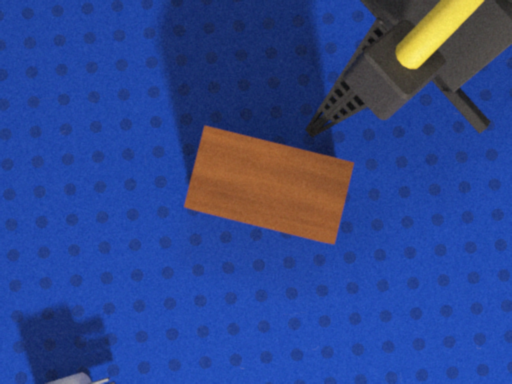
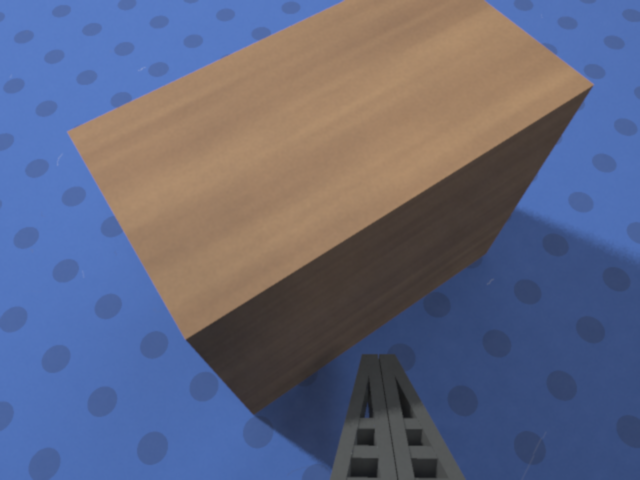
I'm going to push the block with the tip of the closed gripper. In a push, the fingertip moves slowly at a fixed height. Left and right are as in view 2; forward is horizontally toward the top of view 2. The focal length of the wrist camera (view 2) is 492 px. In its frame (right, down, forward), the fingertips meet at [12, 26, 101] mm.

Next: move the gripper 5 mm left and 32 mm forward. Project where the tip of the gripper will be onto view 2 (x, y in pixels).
[349, 230]

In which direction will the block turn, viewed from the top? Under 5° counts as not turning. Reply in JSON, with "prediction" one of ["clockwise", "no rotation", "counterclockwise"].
{"prediction": "no rotation"}

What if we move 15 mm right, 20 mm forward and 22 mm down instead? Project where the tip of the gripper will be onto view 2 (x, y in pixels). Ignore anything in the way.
[425, 310]

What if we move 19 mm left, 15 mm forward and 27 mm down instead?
[296, 334]

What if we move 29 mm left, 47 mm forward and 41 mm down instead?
[269, 251]

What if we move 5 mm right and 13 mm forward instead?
[397, 308]

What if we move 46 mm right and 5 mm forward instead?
[594, 340]
